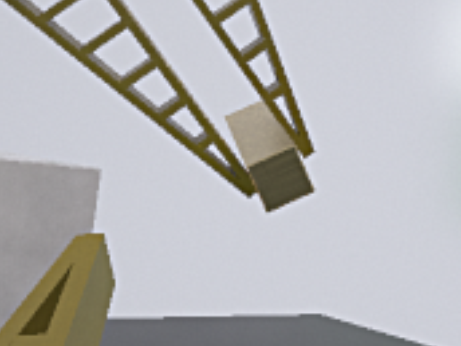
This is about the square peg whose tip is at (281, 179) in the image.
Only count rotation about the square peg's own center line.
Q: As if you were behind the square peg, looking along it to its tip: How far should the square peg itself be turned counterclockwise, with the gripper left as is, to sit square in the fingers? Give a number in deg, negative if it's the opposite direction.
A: -11

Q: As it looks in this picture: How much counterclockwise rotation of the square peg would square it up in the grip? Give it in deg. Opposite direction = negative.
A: 11
